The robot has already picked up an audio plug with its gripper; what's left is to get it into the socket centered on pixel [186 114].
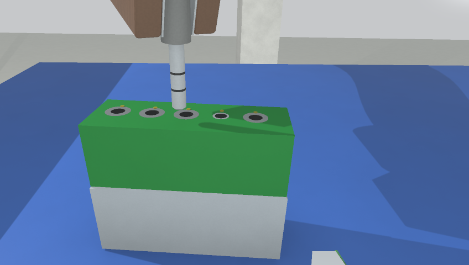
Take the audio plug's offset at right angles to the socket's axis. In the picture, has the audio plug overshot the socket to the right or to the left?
It has overshot to the left.

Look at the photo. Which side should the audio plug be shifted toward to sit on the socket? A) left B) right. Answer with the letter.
B

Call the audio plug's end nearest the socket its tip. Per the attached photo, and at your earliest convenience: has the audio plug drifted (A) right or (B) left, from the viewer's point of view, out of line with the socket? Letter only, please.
B

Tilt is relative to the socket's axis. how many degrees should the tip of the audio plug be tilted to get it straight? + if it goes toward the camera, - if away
+3.1°

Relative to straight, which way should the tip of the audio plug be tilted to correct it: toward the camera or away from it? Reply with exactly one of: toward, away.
toward

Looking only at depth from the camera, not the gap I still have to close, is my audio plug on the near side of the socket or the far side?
It's on the near side.

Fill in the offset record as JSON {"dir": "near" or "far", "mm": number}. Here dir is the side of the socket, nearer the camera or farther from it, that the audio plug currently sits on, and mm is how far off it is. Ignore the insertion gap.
{"dir": "near", "mm": 8.2}

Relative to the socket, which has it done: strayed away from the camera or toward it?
toward
